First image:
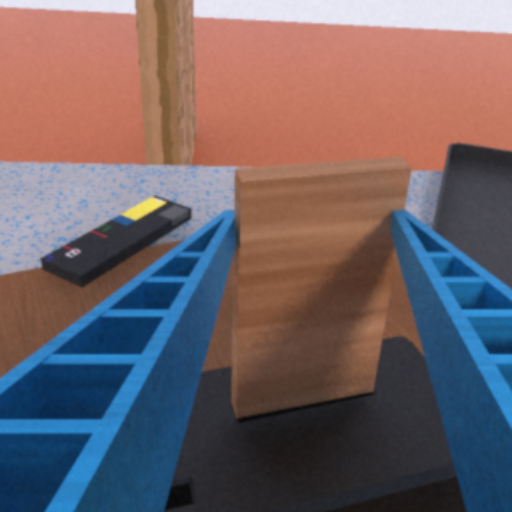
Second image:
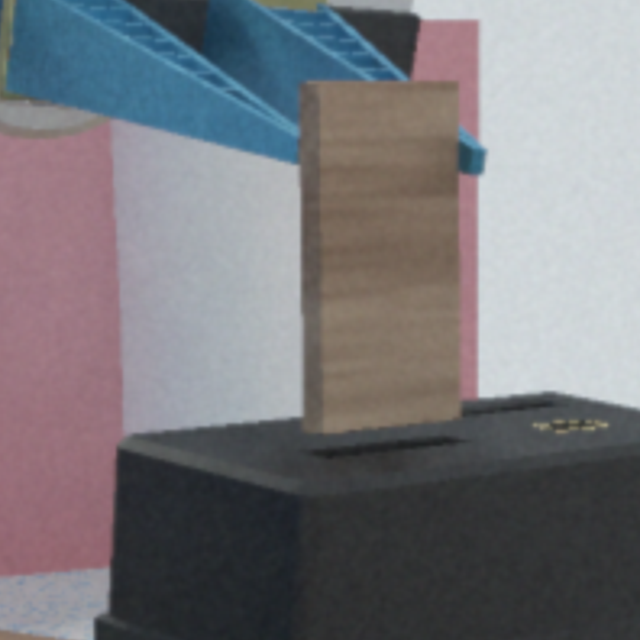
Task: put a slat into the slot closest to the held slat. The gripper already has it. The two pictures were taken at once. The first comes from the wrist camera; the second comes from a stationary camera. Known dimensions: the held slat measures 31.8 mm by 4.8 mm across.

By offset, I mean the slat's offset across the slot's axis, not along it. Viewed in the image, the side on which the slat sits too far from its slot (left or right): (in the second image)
Left
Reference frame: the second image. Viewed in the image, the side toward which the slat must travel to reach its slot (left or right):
Right
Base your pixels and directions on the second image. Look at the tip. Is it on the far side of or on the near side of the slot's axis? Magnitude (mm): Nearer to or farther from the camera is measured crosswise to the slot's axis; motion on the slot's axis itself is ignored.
2.8 mm to the far side
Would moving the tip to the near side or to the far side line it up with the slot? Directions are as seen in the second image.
Near side
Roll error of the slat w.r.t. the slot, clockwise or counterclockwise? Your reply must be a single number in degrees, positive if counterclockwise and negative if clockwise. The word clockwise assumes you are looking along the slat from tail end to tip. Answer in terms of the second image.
-1
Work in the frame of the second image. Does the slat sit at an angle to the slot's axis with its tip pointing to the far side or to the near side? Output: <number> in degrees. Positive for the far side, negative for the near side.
-4
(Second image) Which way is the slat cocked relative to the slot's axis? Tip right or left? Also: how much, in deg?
4 degrees right
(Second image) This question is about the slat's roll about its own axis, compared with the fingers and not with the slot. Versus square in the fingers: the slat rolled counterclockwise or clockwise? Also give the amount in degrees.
19 degrees counterclockwise
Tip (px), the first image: (303, 397)
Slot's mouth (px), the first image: (305, 398)
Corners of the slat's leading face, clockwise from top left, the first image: (231, 402), (365, 377), (372, 392), (236, 418)
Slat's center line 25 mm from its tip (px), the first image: (312, 308)
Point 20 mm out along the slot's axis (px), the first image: (308, 325)
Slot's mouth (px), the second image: (387, 446)
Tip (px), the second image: (383, 426)
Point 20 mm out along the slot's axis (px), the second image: (395, 326)
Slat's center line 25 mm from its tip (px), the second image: (381, 275)
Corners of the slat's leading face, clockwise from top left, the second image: (302, 432), (440, 417), (460, 419), (323, 434)
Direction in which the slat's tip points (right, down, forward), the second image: [0.03, 0.99, 0.12]
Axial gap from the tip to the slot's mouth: 2.9 mm
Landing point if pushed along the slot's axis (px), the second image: (381, 443)
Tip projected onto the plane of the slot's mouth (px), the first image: (303, 407)
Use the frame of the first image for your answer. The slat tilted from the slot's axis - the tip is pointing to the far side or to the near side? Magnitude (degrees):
6 degrees to the far side
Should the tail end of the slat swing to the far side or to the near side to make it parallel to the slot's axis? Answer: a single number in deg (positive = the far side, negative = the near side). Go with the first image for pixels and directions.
6
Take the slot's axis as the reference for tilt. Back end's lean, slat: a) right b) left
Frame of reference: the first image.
a
